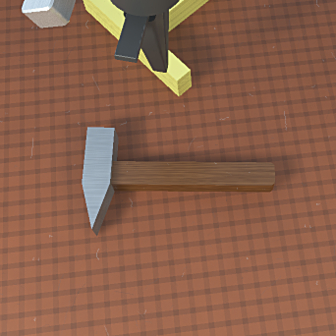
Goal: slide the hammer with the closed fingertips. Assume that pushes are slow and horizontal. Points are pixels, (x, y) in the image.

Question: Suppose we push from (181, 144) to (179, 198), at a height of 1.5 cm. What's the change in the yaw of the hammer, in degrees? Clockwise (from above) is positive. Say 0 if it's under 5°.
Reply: 28
